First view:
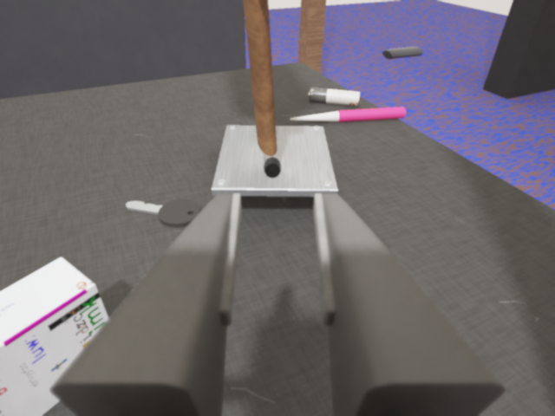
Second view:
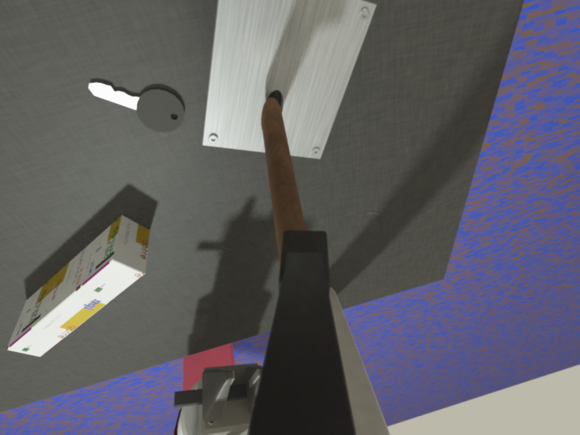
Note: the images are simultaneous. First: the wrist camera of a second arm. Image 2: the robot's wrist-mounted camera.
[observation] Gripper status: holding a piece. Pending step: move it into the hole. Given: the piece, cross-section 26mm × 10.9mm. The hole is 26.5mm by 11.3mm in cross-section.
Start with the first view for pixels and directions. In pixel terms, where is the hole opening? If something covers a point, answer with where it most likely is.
(272, 167)
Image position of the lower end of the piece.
(267, 144)
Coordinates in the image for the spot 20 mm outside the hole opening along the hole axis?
(272, 138)
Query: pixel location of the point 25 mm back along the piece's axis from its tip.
(264, 108)
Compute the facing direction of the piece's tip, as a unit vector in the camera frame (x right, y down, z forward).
[0.05, 0.71, 0.70]
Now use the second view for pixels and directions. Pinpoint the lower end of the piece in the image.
(271, 120)
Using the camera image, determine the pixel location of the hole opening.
(271, 113)
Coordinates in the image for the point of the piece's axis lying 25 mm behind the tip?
(276, 150)
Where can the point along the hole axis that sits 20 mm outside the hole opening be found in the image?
(279, 130)
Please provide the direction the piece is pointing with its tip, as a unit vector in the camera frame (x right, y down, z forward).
[-0.13, -0.75, 0.65]
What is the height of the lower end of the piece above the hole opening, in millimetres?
15.0
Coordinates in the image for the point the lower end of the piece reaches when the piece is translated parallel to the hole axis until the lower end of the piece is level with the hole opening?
(266, 108)
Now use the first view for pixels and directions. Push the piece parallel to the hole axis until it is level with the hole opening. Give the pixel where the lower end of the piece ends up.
(267, 165)
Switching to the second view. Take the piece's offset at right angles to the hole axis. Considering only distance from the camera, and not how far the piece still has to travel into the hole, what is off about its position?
It is too close to the camera
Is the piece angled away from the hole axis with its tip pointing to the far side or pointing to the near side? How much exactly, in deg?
4 deg to the near side
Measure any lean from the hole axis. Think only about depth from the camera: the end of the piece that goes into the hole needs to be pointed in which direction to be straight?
Away from the camera
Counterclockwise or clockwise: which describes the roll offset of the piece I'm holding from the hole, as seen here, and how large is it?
Counterclockwise, 15°.
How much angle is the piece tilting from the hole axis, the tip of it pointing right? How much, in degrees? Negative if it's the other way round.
+7
